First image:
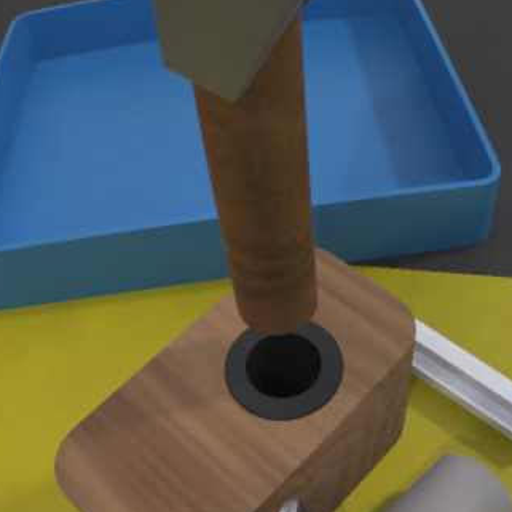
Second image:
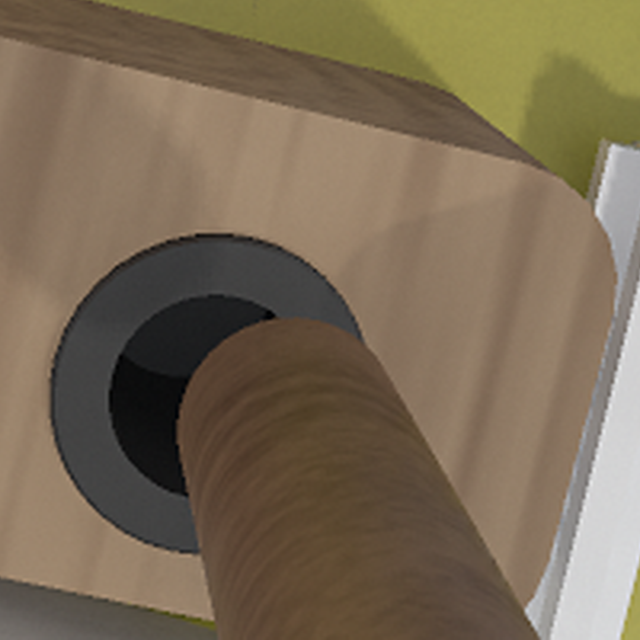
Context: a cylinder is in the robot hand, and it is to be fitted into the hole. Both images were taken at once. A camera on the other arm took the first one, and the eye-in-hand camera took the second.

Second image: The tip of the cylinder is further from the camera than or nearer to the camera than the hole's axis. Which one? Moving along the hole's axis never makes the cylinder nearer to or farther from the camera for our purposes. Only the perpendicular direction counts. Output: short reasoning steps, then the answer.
The second image: tip at [289, 428], hole at [212, 397]
The first image: tip at [277, 301], hole at [283, 364]
Let g be the gap along the axis, d the offset away from the second image's camera, and s the offset to the right in the second image
s ≈ 5.0 mm
In the second image it looks 3.9 mm out along the axis: 0.28 g + 0.96 d - 0.04 s = 3.9
In the first image it looks 13.2 mm out along the axis: 0.52 g - 0.28 d + 0.81 s = 13.2
Solving: g = 17.2 mm, d = -0.7 mm
=> nearer
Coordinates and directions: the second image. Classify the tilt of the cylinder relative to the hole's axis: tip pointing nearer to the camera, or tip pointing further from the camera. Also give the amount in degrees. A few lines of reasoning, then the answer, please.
If it were straight, the cylinder would be seen about 18° from end-on
It's seen about 18° from end-on
Its tail end leans 18 - 18 = 0°
=> 0°
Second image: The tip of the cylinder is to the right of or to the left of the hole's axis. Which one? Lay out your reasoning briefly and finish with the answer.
Tip at [289, 428], hole at [212, 397]
Gap along the axis ≈ 17.1 mm
Pushed straight in, it lands at [266, 368]
Its miss has a component of 60.3 px to the right
Scale that way ≈ 12.06 px/mm
Offset = 60.3 / 12.06 = 5.0 mm
=> right
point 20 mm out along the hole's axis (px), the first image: [275, 312]
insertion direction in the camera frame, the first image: [-0.02, 0.63, 0.78]
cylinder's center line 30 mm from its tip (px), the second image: [342, 568]
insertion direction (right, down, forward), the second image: [-0.13, -0.05, 0.99]
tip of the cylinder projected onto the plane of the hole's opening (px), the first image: [284, 345]
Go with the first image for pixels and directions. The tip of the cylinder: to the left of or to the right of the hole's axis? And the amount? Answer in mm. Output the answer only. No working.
right, 0.9 mm
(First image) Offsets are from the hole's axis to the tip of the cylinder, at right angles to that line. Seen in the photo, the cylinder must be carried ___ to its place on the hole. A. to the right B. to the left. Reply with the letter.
B
